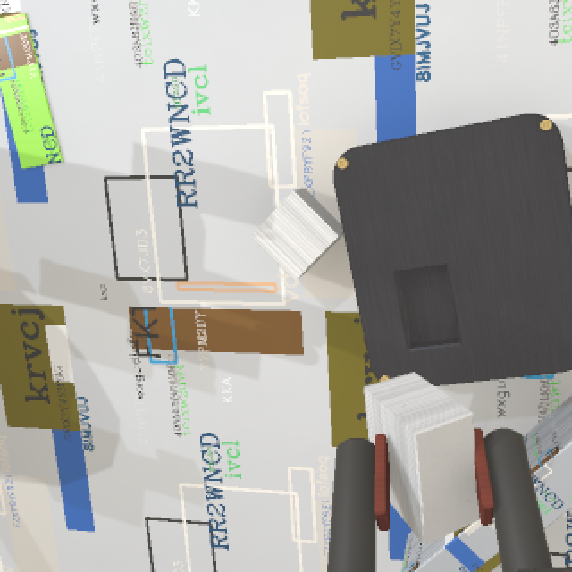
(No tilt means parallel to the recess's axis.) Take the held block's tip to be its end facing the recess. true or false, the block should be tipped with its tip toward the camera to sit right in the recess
true

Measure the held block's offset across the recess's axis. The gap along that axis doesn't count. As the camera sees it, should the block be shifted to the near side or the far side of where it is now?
the near side

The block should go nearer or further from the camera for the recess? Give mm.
Nearer, 9.9 mm.

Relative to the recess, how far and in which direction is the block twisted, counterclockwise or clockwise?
It's twisted 5° clockwise.

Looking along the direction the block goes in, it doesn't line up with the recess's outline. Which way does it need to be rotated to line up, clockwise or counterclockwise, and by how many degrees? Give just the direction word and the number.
counterclockwise 5

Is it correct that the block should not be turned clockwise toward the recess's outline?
Yes

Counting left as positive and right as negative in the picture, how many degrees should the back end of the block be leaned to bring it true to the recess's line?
33°

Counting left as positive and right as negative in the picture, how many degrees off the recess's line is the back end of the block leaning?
-33°

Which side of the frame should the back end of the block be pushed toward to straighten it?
Left
